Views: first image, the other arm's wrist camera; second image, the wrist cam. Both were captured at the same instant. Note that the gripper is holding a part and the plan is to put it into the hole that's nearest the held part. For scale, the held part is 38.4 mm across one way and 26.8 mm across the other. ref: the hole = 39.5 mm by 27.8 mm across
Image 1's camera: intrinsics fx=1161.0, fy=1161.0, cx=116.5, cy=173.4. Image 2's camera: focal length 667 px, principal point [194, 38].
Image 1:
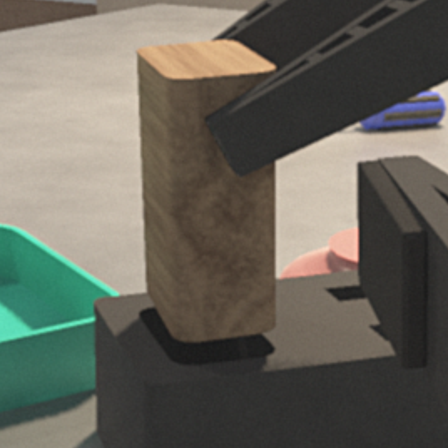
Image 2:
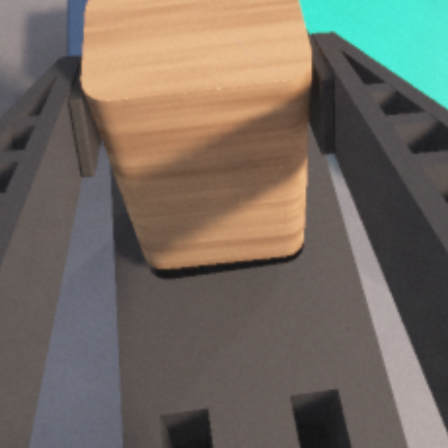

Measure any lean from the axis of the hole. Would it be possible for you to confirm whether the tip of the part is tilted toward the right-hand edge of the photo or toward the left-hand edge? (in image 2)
It is tilted toward the right-hand edge.

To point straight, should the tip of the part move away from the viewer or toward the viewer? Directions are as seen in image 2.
away

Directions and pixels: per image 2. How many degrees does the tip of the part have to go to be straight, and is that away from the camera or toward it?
2°, away from the camera

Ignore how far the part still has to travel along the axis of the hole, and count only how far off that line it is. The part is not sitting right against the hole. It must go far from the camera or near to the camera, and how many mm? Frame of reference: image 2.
Far from the camera, by 1.1 mm.

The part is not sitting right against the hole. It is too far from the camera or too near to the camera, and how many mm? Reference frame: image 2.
Too near to the camera, by 1.1 mm.

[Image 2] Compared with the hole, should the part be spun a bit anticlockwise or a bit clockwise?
anticlockwise

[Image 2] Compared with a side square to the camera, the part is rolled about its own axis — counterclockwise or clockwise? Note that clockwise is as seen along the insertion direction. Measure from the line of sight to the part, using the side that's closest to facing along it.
clockwise
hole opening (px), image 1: [204, 330]
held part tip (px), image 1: [208, 306]
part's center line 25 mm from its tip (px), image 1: [206, 216]
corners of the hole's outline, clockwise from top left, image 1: [133, 309], [228, 298], [282, 354], [175, 367]
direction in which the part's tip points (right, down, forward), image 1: [0.04, 0.95, 0.31]
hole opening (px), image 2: [220, 218]
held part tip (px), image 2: [220, 210]
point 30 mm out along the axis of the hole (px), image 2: [216, 159]
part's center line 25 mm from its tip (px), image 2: [211, 156]
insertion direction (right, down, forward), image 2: [0.06, 0.64, 0.77]
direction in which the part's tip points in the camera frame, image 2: [0.10, 0.66, 0.74]
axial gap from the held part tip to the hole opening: 6.8 mm
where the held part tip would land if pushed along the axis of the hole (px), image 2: [220, 222]
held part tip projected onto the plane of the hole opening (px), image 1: [208, 330]

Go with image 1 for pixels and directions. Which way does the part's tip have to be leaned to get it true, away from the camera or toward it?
Toward

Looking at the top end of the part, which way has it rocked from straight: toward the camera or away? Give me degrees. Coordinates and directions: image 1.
Toward the camera, 3°

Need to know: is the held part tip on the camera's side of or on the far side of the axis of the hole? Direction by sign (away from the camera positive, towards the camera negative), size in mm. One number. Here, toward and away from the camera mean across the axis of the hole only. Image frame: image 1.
0.3
